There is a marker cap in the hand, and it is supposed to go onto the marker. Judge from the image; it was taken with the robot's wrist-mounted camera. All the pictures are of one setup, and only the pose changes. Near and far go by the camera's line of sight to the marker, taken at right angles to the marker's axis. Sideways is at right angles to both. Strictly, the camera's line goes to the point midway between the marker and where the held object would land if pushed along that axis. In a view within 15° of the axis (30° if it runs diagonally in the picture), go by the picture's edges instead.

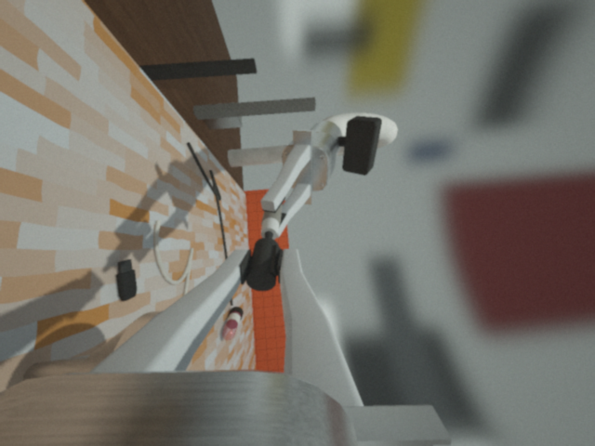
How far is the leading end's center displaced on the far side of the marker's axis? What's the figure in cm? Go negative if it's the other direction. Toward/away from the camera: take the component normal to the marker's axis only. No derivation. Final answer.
0.00
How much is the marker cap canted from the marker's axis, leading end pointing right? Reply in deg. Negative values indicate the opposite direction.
0
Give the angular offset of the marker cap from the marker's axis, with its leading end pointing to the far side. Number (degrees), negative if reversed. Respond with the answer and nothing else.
0

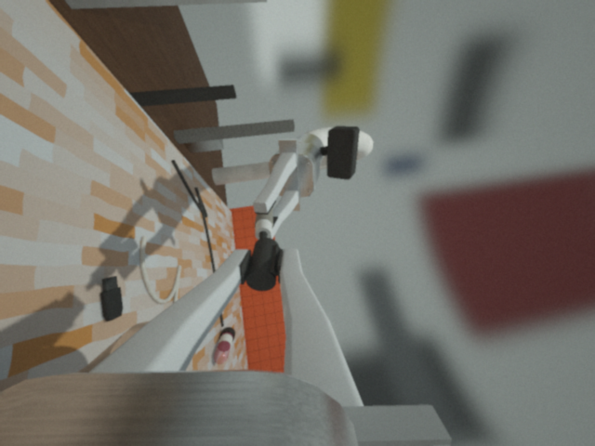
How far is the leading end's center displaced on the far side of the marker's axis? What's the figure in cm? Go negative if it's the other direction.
-0.07
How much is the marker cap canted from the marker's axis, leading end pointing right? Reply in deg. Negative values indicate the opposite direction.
5
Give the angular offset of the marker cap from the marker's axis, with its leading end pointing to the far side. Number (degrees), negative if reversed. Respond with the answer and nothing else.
-6

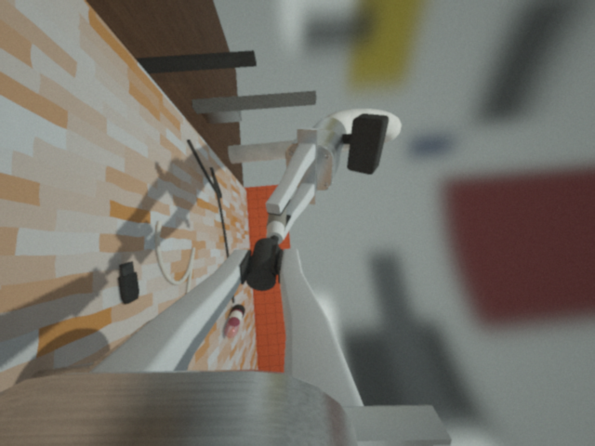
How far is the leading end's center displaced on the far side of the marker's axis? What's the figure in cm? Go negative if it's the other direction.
0.08
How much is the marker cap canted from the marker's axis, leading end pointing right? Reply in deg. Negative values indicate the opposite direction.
1
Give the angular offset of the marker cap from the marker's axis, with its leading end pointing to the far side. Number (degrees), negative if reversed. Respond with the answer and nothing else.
3

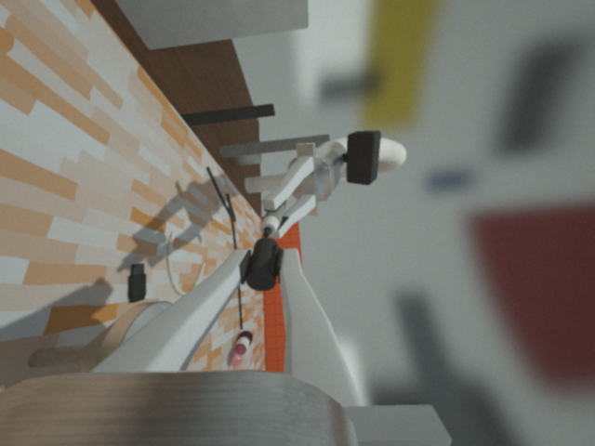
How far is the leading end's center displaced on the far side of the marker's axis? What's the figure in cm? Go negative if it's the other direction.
0.13
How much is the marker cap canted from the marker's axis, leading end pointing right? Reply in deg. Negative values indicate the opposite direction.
-7
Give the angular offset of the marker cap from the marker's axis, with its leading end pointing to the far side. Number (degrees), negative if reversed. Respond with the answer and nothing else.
-7
